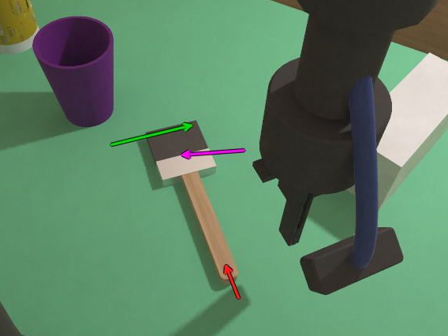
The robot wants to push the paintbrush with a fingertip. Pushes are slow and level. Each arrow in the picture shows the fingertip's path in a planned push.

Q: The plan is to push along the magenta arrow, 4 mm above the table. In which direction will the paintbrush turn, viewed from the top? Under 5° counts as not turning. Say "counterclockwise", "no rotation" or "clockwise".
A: counterclockwise

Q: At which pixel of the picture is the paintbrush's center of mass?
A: (190, 177)

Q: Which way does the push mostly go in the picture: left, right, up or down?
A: left

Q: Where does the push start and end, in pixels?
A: From (244, 150) to (182, 154)
